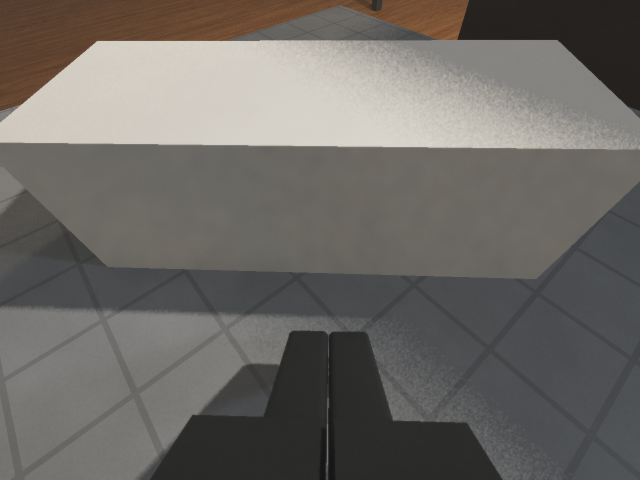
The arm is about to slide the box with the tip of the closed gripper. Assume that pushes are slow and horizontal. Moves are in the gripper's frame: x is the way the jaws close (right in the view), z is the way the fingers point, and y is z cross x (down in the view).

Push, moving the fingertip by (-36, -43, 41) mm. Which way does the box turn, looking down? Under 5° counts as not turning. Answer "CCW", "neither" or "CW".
CW
